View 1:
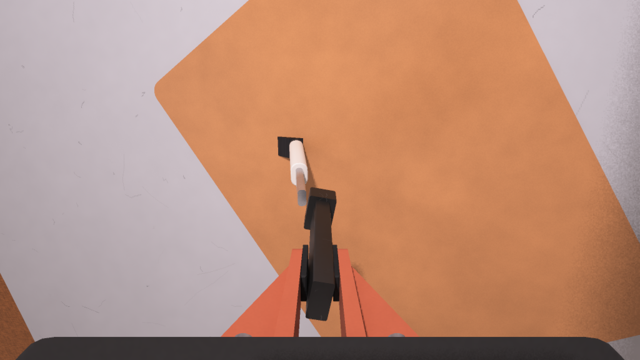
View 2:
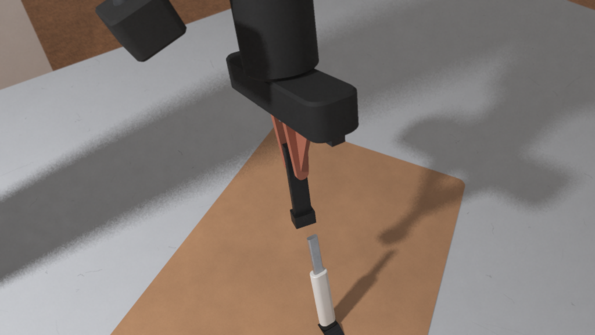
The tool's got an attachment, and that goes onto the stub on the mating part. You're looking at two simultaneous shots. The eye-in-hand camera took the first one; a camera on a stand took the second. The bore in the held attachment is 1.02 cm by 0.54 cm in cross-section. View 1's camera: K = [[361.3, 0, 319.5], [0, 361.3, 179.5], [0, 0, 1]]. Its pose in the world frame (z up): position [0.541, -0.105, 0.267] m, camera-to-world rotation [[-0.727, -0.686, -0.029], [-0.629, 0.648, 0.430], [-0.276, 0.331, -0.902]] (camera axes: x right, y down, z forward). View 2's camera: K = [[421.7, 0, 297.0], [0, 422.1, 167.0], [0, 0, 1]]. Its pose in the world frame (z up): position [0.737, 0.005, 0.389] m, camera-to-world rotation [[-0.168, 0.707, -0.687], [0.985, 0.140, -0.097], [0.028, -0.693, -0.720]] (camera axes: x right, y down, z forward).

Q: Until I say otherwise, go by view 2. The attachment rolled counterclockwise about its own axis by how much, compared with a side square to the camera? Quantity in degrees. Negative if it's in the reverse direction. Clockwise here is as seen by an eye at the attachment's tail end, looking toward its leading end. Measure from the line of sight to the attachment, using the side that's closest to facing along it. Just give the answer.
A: 15.5
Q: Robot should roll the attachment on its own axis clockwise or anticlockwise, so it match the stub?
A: anticlockwise
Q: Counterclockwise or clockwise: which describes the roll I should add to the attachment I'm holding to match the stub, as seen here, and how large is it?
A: Counterclockwise, 10.4°.
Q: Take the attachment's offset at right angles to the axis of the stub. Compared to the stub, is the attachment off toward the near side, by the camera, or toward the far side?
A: Toward the far side, 7.5 mm.
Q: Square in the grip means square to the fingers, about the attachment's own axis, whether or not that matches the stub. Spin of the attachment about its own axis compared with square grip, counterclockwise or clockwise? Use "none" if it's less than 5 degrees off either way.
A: Clockwise
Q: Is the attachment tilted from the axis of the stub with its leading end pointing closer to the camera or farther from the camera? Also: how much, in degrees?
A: Farther, 4.9 degrees
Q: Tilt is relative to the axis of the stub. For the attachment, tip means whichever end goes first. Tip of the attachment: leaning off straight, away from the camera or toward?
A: Away
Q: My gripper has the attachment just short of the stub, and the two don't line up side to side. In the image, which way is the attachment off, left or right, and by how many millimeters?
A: Left, 4.3 mm
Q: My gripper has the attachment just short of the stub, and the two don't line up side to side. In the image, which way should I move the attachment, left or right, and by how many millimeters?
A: Right, 4.3 mm
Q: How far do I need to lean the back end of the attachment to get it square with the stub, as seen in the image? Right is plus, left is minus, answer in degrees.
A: -2.0°
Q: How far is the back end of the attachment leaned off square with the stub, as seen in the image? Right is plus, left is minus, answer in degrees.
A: 2.0°
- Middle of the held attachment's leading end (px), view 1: (320, 204)
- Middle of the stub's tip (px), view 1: (302, 198)
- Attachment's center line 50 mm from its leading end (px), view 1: (320, 258)
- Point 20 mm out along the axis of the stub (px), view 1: (303, 214)
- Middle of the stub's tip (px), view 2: (312, 237)
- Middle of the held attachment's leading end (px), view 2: (303, 221)
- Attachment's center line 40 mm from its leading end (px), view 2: (298, 182)
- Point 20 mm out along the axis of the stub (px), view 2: (308, 217)
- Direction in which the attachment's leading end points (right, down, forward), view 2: [0.12, 0.84, 0.53]
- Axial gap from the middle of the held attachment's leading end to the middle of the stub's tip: 11.6 mm
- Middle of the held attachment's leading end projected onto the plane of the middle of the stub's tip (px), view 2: (306, 232)
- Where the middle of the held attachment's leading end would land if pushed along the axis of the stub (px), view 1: (318, 196)
